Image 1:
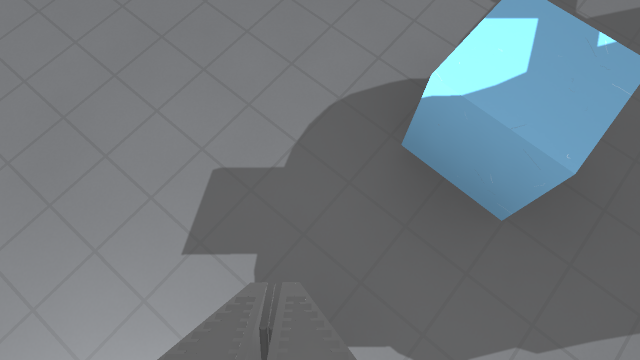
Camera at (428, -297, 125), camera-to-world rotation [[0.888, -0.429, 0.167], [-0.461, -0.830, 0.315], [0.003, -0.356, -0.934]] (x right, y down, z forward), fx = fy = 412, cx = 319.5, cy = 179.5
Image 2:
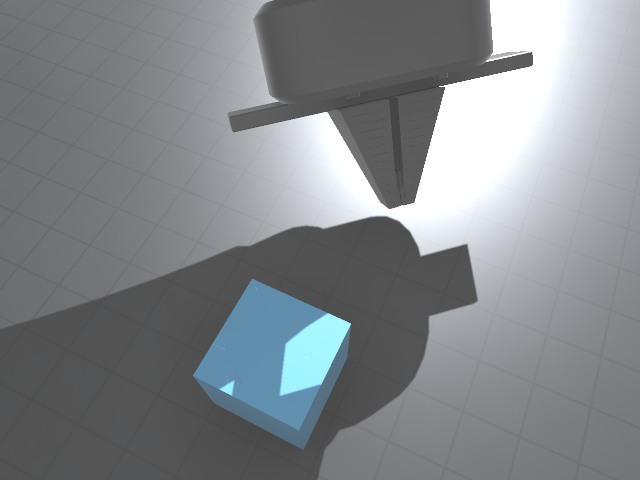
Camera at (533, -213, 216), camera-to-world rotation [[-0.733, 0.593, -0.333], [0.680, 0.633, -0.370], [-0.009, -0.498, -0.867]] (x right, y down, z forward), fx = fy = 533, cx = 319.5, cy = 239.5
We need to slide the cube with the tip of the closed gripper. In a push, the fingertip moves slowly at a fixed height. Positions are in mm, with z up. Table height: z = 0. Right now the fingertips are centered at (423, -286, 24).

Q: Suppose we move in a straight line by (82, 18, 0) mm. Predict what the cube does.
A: It slides along with almost no turn.
